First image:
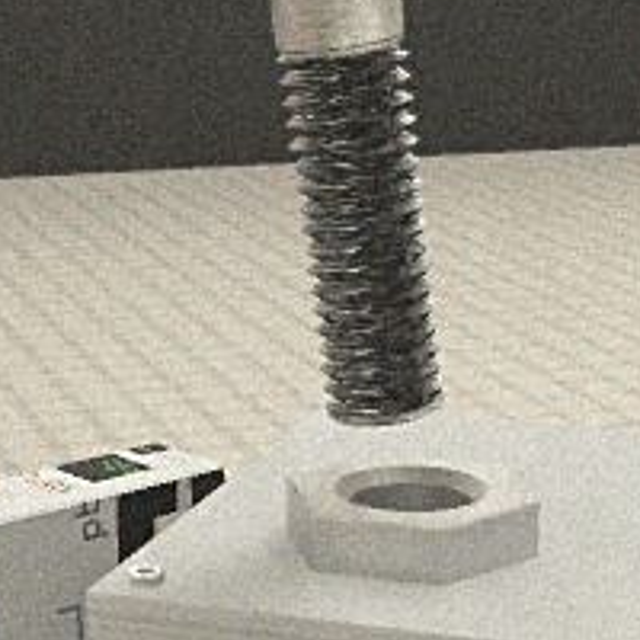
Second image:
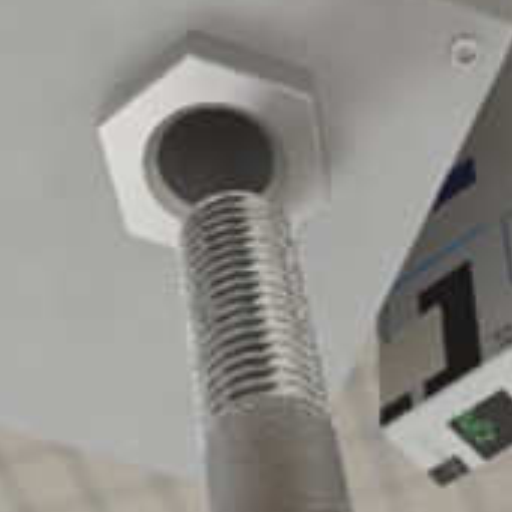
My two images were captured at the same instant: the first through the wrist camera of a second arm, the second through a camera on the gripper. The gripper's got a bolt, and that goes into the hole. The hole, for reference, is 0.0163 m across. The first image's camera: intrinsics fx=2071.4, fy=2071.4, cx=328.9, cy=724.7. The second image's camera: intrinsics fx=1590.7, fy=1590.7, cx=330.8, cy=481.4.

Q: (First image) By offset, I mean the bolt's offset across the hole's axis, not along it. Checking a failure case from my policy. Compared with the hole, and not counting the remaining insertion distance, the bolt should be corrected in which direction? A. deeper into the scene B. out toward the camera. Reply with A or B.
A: B
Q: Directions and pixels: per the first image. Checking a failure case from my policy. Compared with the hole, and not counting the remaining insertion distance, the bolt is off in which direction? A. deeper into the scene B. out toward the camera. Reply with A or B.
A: A
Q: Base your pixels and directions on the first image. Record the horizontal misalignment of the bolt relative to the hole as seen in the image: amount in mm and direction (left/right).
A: 3.3 mm left
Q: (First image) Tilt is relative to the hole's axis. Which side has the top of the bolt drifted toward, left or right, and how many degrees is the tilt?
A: Left, 8°
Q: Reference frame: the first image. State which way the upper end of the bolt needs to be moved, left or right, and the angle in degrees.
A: Right, 8 degrees
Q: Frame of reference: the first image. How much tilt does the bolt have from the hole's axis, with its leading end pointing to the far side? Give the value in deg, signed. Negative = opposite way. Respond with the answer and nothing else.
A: 1
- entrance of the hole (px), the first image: (410, 487)
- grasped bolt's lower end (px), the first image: (386, 409)
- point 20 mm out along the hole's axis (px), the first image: (414, 334)
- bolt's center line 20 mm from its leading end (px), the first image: (367, 256)
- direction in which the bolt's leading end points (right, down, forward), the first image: [0.13, 0.90, 0.42]
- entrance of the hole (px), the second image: (215, 168)
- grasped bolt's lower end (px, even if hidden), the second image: (234, 238)
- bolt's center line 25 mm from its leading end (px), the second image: (253, 346)
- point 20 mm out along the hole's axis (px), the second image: (206, 248)
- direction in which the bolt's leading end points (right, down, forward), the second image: [-0.14, -0.65, 0.75]
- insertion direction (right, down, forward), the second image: [0.00, -0.66, 0.75]
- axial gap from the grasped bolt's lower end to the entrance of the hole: 8.9 mm
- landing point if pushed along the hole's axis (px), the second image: (237, 203)
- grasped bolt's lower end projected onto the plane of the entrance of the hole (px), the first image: (385, 475)
